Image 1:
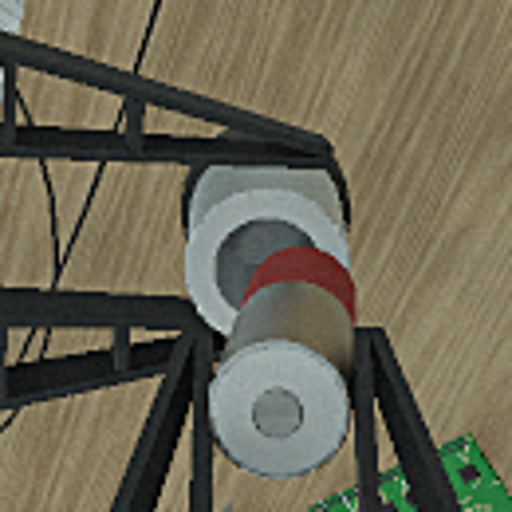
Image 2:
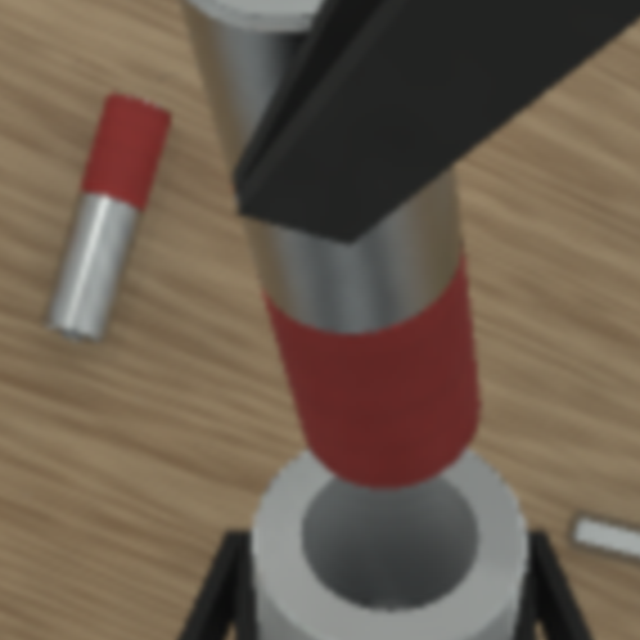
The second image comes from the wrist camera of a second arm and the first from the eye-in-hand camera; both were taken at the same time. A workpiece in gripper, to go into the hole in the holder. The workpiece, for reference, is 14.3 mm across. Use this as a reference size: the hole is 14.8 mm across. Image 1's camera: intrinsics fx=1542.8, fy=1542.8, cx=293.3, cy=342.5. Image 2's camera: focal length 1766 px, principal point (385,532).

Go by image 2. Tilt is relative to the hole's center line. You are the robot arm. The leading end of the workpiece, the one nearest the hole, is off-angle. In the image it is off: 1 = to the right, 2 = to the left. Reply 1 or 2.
1
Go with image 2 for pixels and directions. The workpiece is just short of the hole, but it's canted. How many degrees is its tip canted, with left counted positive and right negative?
-7°
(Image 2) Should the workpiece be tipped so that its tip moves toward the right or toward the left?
Its tip should move toward the left.
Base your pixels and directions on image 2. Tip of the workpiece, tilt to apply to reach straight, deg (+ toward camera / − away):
6°
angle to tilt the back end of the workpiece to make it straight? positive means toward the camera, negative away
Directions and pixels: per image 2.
-6°
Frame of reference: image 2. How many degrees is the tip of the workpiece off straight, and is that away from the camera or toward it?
6°, away from the camera
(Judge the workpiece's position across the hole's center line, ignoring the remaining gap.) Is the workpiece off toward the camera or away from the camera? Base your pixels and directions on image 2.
away from the camera
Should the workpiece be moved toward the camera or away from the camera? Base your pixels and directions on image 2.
toward the camera
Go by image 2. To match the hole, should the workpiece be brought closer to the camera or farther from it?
Closer
